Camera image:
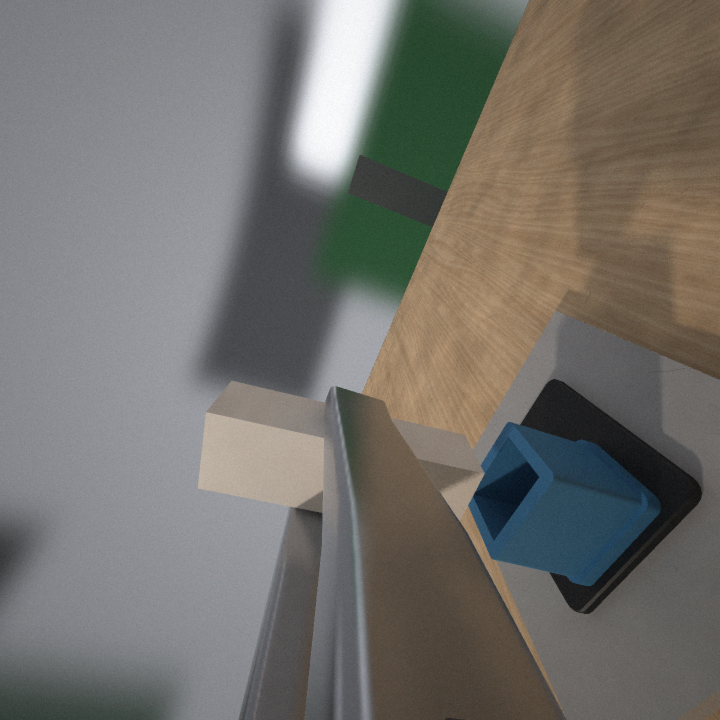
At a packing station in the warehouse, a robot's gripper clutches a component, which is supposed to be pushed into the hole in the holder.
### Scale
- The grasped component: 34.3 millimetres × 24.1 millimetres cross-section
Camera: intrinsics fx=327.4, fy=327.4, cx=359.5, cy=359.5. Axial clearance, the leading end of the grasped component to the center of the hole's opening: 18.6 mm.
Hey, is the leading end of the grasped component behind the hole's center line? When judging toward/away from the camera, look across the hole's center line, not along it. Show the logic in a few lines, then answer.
Tip at x=458, y=484, hole at x=501, y=486
Gap along the axis ≈ 18.6 mm
Pushed straight in, it lands at x=496, y=494
Its miss has a component of 3.9 px away from the viewer
Scale that way ≈ 1.54 px/mm
Offset = 3.9 / 1.54 = 2.5 mm
=> Yes

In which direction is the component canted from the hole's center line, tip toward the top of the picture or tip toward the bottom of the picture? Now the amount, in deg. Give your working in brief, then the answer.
Tip at x=458, y=484
50 mm back along its center line: x=343, y=459
If it were straight, that would be at x=345, y=455
The difference has a component of 5.4 px toward the bottom of the picture
At about 2.6 px/mm, that's 5.4 / 2.6 = 2.1 mm
Its rear end leans asin(2.1 / 50) = 2° that way, so its tip points toward the top of the picture
=> Up, 2°

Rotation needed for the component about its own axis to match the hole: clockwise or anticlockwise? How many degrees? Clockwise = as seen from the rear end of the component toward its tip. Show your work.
Across its tip, its midline runs from x=443, y=514 to x=473, y=452
Matched to the hole, that would run from x=443, y=514 to x=473, y=452
So it's rolled about 0°
=> 0°
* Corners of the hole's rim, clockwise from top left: x=508, y=436, x=539, y=477, x=493, y=541, x=471, y=494
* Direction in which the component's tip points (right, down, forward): [0.96, 0.24, 0.11]
